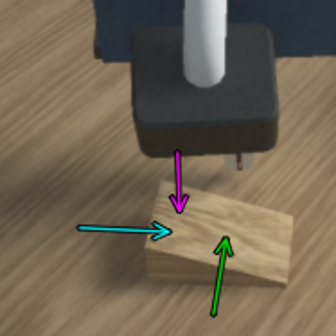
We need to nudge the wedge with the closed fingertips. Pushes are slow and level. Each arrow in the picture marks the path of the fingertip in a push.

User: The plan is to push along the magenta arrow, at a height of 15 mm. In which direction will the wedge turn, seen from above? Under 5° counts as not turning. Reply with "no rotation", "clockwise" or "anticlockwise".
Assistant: anticlockwise
